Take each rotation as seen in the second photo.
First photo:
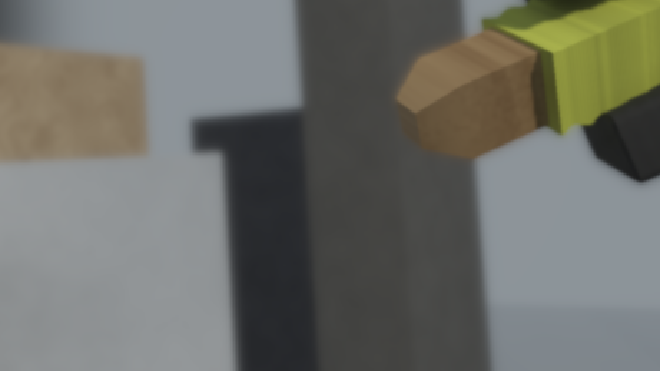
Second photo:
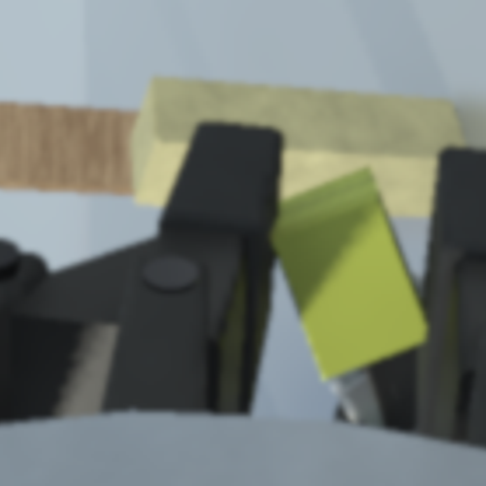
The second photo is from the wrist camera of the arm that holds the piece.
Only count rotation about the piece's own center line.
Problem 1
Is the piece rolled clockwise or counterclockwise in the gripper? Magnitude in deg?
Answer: Counterclockwise, 27 deg

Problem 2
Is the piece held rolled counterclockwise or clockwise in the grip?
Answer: Counterclockwise
